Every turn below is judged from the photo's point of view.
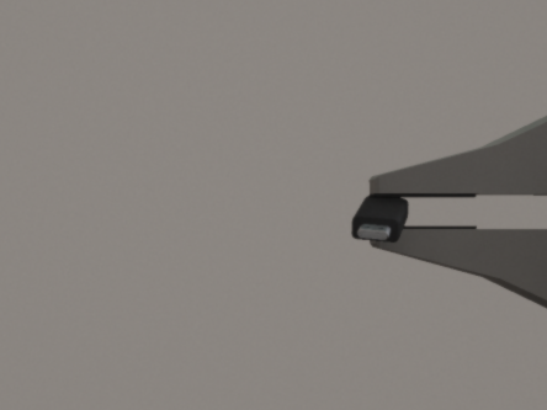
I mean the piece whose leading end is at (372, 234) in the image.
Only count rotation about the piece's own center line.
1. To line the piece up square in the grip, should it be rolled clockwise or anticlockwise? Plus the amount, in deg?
Anticlockwise, 5°
